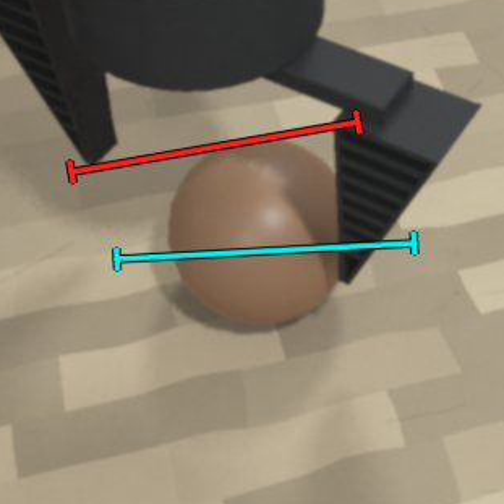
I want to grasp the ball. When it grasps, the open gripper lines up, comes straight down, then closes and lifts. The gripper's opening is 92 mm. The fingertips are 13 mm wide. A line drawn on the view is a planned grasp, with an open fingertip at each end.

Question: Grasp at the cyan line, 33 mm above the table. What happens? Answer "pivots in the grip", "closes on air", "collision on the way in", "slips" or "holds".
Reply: holds
